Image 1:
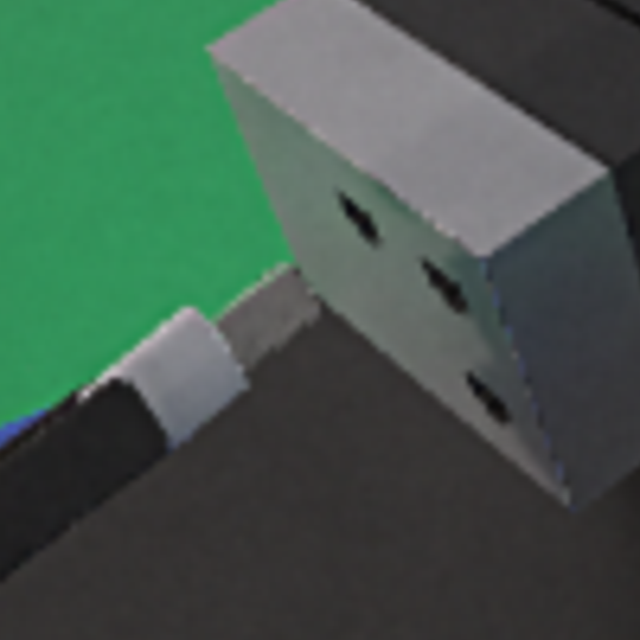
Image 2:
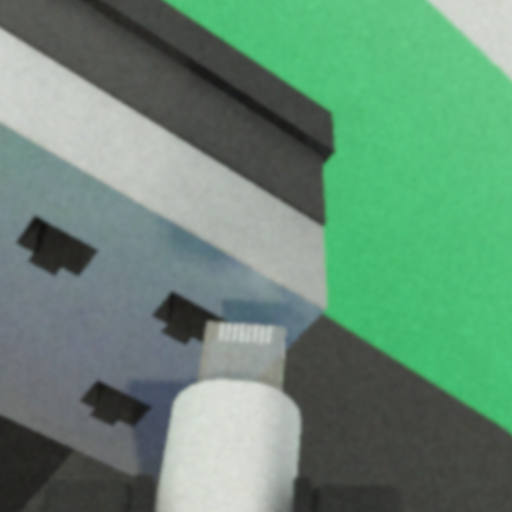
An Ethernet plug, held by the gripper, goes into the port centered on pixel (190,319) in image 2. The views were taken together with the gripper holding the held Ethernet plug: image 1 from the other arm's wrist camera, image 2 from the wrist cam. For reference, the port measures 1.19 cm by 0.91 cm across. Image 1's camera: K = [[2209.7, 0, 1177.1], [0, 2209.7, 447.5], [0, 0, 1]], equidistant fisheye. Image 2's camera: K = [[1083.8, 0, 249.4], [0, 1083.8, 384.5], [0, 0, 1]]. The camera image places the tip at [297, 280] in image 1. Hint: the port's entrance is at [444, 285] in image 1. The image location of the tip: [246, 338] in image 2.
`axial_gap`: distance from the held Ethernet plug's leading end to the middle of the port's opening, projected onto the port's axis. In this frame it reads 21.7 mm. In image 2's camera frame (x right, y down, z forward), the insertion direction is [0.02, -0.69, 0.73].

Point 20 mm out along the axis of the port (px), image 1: [343, 358]
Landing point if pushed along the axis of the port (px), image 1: [413, 200]
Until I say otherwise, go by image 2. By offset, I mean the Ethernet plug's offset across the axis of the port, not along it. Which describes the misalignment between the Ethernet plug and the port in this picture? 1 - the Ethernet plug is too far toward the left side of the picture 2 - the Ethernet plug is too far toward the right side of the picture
2
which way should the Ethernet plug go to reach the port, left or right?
left
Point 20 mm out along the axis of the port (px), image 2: [183, 398]
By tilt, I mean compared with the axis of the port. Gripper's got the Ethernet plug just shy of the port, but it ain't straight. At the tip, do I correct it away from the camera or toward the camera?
Away
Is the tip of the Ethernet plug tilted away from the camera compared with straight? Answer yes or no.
no
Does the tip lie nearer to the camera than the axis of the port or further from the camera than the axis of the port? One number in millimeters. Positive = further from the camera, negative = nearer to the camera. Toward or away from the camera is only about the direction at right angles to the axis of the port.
-15
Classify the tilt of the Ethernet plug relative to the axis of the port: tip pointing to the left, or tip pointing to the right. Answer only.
Right
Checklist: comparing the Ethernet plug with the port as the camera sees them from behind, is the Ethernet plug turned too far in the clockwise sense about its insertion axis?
No
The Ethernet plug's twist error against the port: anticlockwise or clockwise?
The twist error is anticlockwise.
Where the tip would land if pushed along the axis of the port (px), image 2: [249, 252]
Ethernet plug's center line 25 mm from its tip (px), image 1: [167, 387]
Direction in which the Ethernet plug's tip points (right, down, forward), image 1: [0.67, -0.63, 0.39]
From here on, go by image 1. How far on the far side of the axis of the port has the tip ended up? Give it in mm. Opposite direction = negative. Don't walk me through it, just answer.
-11
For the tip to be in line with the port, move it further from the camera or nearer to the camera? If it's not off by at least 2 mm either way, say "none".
Further
